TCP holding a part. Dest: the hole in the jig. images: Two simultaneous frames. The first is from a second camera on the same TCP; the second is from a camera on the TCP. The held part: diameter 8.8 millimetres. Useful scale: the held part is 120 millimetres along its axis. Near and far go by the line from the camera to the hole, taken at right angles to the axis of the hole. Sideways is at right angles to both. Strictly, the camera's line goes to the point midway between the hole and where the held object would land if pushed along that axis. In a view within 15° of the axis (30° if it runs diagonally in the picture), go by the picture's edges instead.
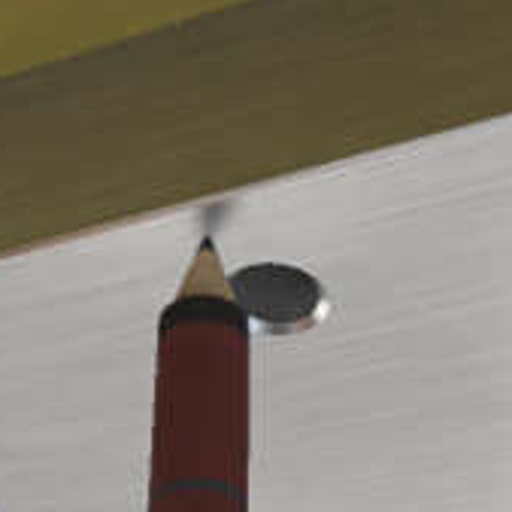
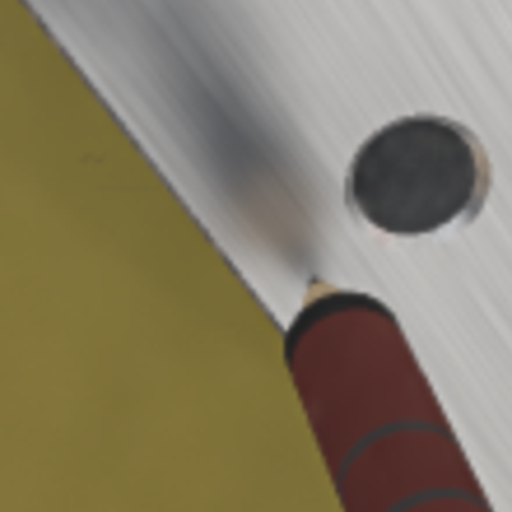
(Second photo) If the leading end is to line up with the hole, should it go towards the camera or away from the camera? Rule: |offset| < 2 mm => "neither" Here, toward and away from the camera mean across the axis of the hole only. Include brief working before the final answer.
The second photo: leading end at (315, 282), hole at (418, 183)
The first photo: leading end at (207, 238), hole at (274, 300)
Let g be the gap along the axis, d the offset away from the second photo's camera, and s the offset to the right in the second photo
s ≈ -10.9 mm
In the second photo it looks 2.3 mm out along the axis: 0.49 g + 0.87 d + 0.05 s = 2.3
In the first photo it looks -5.5 mm out along the axis: 0.76 g + 0.25 d + 0.59 s = -5.5
Solving: g = 0.2 mm, d = 3.2 mm
Answer: Towards
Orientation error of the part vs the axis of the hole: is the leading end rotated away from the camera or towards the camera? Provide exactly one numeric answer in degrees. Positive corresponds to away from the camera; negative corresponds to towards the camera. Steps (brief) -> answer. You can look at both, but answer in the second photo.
If it were straight, the part would be seen about 31° from end-on
It's seen about 26° from end-on
Its tail end leans 31 - 26 = 5° towards the camera, so its leading end points away from the camera
Answer: +5
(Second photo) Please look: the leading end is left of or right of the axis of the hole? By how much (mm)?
Left, 10.9 mm
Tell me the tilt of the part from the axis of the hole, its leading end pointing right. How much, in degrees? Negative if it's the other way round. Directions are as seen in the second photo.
+1
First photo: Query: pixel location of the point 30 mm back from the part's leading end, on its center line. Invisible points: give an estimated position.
(199, 480)
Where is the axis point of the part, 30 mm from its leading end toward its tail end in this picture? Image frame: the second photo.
(394, 460)
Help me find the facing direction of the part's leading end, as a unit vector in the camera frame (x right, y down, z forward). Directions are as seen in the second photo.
[-0.36, -0.43, 0.83]
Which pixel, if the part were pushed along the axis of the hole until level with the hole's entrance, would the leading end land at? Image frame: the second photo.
(314, 281)
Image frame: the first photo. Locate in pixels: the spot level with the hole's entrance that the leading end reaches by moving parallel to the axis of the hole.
(207, 237)
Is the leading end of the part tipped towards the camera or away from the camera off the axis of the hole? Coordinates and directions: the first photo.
Away
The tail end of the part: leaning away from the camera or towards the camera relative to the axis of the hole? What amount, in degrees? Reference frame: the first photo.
Towards, 3°
